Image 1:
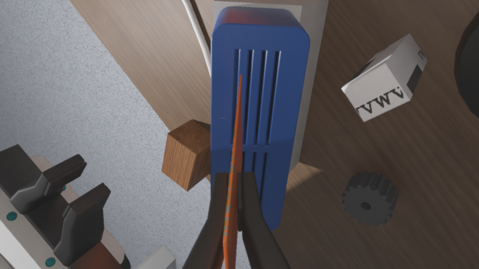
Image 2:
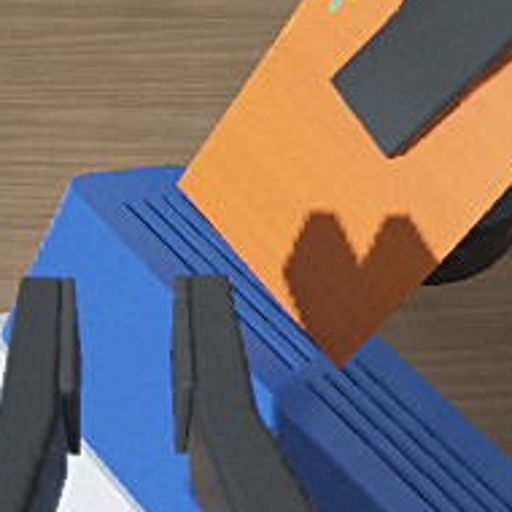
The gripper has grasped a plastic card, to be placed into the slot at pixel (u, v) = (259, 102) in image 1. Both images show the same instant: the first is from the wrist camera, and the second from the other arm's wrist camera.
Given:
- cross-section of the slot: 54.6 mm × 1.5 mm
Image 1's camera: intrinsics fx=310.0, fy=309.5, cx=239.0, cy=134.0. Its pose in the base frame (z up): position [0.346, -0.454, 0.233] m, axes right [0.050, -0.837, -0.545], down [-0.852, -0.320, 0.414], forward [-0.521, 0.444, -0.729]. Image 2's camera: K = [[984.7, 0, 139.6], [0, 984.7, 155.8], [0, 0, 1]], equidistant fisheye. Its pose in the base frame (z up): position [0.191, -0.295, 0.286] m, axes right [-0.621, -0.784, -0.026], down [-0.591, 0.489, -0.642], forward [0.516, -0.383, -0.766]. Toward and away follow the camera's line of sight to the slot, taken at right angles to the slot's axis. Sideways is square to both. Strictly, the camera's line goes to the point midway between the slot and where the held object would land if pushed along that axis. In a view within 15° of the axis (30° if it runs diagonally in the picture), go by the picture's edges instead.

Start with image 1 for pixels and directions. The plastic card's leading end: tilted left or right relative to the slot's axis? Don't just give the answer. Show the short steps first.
Leading end at (241, 120)
50 mm back along its center line: (235, 196)
If it were straight, that would be at (241, 184)
The difference has a component of 7.3 px left
At about 2.57 px/mm, that's 7.3 / 2.57 = 2.8 mm
Its rear end leans asin(2.8 / 50) = 3° that way, so its leading end points right
Answer: right

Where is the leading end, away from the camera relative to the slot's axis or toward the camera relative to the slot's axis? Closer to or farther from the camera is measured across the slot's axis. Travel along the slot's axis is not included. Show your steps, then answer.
Image 1: leading end at (241, 120), slot at (259, 102)
Image 2: leading end at (255, 273), slot at (242, 271)
Let g be the gap along the axis, d the offset away from image 1's camera, and s the offset to the right in image 1
s ≈ -10.0 mm
In image 1 it looks 8.2 mm out along the axis: 0.43 g + 0.9 d + 0.06 s = 8.2
In image 2 it looks 1.1 mm out along the axis: 0.88 g - 0.15 d + 0.46 s = 1.1
Solving: g = 7.5 mm, d = 6.2 mm
Answer: away

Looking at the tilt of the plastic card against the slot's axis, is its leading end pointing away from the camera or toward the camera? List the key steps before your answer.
Leading end at (241, 120)
50 mm back along its center line: (235, 196)
If it were straight, that would be at (241, 184)
The difference has a component of 13.3 px away from the camera
At about 1.95 px/mm, that's 13.3 / 1.95 = 6.8 mm
Its rear end leans asin(6.8 / 50) = 8° that way, so its leading end points toward the camera
Answer: toward

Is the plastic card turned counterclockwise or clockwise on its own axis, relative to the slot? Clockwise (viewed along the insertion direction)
counterclockwise
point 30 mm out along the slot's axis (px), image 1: (262, 131)
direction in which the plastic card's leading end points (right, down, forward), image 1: [0.05, -0.63, 0.77]
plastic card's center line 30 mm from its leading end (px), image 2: (335, 174)
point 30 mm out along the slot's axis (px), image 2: (305, 165)
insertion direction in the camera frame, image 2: [-0.40, 0.80, 0.44]
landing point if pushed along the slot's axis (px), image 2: (239, 300)
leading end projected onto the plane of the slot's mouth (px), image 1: (241, 114)
